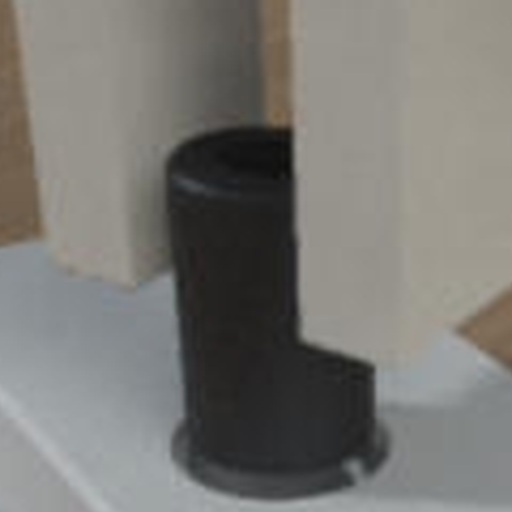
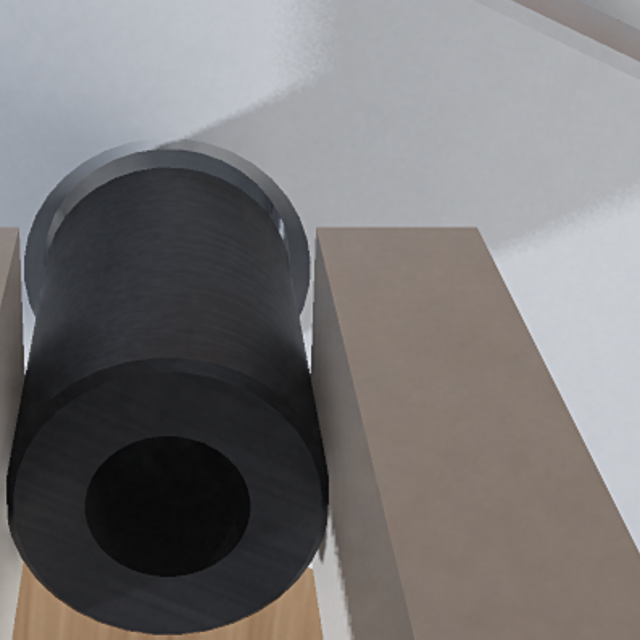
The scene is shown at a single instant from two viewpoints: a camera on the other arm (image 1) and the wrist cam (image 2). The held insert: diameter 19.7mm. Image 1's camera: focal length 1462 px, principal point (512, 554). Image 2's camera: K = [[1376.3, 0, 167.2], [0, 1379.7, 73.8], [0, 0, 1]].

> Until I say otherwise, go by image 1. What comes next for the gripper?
It's lined up and straight, so guide it straight in.
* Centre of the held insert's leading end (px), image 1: (281, 427)
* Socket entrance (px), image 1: (281, 441)
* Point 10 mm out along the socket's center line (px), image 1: (277, 357)
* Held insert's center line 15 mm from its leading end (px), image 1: (275, 296)
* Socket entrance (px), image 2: (167, 271)
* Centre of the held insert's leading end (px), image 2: (167, 281)
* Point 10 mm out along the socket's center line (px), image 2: (167, 333)
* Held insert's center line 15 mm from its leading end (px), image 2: (167, 381)
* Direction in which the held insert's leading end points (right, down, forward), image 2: [0.00, -0.32, 0.95]
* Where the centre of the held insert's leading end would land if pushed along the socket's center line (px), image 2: (167, 271)
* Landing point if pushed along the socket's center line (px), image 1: (282, 441)

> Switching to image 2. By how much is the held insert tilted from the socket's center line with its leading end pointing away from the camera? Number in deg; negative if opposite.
0.0
